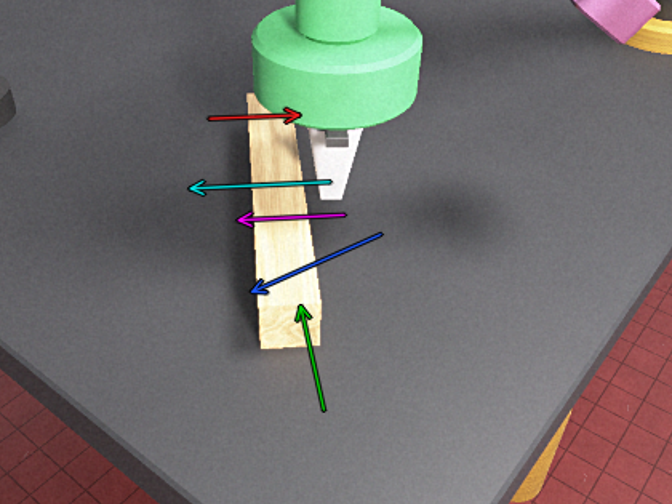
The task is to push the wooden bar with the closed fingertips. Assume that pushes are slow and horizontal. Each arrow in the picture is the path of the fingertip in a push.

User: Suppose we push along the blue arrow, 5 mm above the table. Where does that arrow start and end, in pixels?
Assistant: From [381, 234] to [252, 291]

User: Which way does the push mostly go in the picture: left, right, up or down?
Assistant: left

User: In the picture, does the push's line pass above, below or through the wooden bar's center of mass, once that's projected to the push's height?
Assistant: Below it

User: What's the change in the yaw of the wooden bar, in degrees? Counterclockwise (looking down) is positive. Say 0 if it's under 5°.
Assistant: -20
